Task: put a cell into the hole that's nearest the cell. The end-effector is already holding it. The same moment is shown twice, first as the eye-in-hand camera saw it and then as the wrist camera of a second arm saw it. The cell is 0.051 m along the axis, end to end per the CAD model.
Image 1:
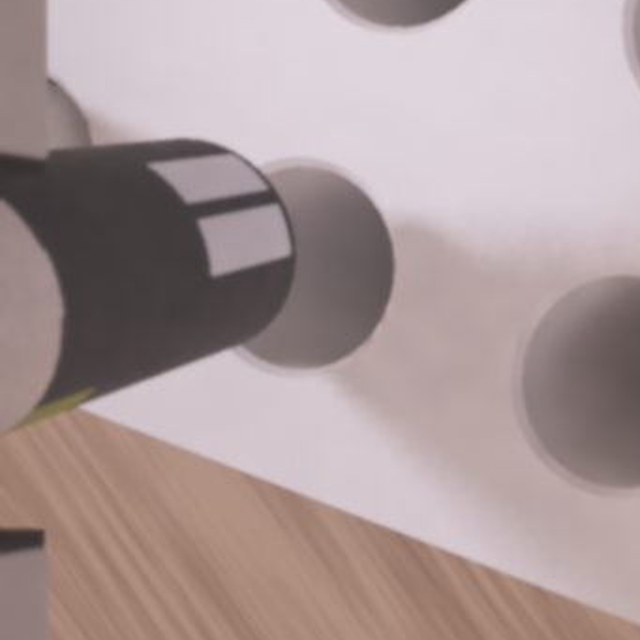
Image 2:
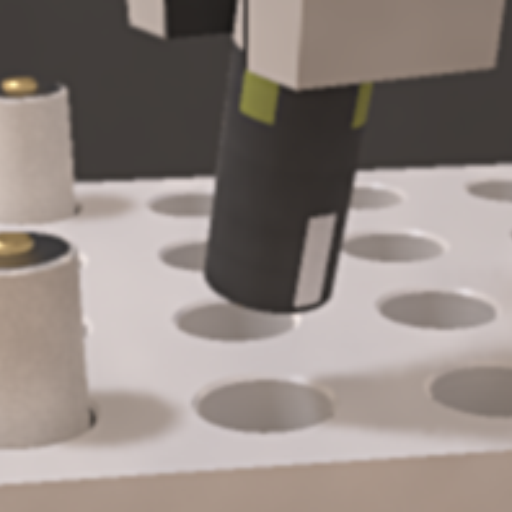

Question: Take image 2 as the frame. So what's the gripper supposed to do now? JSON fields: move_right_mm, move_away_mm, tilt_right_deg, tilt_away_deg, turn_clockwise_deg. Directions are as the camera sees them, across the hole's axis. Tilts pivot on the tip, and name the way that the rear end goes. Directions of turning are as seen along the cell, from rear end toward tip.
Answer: {"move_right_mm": -0.3, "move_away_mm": -0.9, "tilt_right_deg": -9, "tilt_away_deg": 8, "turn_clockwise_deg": 0}
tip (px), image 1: (196, 245)
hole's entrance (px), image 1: (296, 267)
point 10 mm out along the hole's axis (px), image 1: (218, 259)
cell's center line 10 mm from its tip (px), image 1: (109, 265)
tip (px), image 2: (267, 284)
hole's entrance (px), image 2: (265, 401)
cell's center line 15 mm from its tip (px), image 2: (289, 152)
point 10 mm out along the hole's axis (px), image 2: (265, 317)
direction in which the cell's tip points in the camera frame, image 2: [-0.14, 0.78, 0.61]
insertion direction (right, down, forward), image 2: [0.01, 0.87, 0.49]
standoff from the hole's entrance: 13.4 mm
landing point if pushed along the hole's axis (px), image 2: (267, 398)
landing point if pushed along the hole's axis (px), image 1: (303, 258)
